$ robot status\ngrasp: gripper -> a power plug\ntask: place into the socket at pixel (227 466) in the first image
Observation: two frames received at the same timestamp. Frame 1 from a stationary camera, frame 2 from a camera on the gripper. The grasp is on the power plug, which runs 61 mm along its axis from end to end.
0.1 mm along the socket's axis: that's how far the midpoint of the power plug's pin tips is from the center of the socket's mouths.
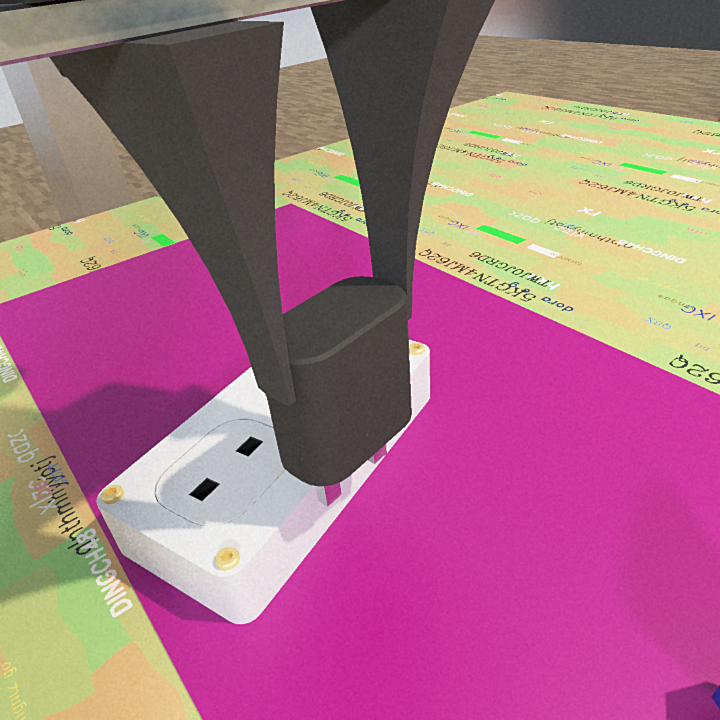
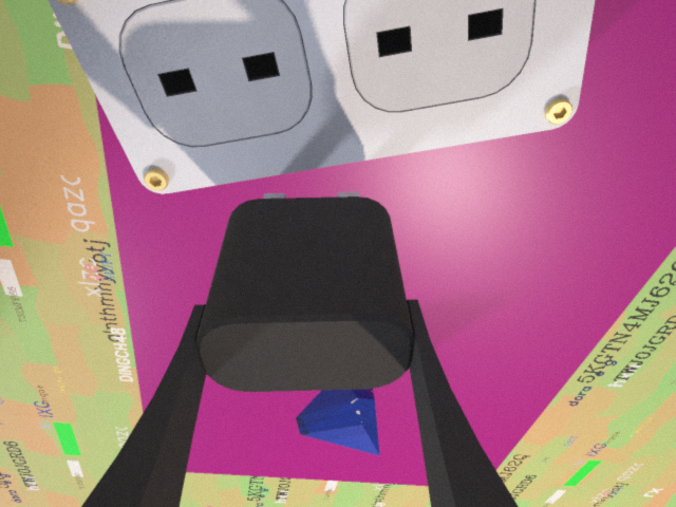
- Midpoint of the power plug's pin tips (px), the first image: [353, 477]
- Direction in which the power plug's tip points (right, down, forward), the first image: [0.08, 0.81, 0.58]
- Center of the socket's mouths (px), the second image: [219, 74]
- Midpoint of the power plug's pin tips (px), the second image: [311, 197]
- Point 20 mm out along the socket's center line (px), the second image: [203, 105]
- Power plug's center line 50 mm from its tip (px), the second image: [307, 319]
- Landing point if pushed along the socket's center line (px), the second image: [311, 197]
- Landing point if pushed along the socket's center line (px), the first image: [354, 477]
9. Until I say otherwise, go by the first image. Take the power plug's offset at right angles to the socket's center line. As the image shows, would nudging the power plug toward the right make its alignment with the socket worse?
Yes
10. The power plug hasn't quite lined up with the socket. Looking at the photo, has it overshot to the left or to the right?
It has overshot to the right.
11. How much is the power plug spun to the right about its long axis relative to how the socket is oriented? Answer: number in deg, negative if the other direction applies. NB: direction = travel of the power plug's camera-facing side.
-9
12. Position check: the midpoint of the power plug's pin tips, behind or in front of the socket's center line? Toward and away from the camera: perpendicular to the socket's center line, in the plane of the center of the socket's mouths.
In front
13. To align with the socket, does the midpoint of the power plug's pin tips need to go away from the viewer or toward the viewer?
Away
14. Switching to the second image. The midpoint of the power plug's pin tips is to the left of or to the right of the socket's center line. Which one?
Right
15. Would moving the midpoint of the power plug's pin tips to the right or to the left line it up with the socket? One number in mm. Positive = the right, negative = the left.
-31.1
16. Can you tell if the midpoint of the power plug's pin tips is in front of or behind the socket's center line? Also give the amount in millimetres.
Behind, 29.5 mm
